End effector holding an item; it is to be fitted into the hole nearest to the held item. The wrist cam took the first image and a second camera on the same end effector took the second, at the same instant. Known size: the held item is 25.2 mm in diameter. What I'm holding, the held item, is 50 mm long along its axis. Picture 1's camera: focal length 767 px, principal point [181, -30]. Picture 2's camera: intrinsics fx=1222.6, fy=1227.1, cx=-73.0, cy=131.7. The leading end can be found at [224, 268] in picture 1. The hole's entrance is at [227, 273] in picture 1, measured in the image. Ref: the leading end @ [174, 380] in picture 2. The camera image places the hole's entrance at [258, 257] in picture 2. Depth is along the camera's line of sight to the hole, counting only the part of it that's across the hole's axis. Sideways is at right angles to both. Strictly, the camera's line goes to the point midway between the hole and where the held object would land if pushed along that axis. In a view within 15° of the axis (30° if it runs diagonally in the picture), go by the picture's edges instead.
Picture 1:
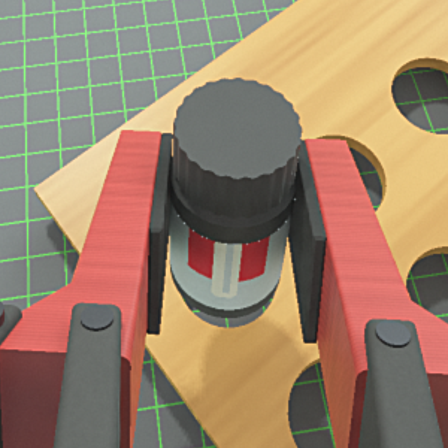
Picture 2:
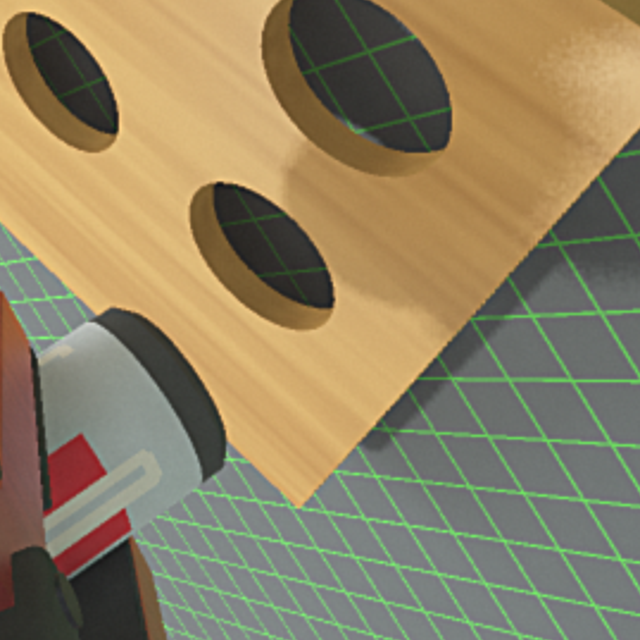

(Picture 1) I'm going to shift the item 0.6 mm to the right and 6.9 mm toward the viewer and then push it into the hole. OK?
Not yet. That move goes the wrong way. Tilt the item's back end 12° toward the viewer, pivoting on its leading end. Shift the item 0.6 mm to the right and 6.9 mm away from the viewer. Then push it straight in.
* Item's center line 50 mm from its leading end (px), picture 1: [237, 125]
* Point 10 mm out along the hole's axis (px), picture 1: [228, 261]
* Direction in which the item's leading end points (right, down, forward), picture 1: [-0.01, 0.78, 0.63]
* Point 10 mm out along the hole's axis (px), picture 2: [214, 296]
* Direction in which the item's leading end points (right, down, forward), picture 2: [0.84, -0.50, 0.21]
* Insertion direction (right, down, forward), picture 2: [0.75, -0.52, 0.41]
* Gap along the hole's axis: 26.1 mm
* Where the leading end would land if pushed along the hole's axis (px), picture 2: [296, 268]
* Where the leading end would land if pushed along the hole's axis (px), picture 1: [221, 300]
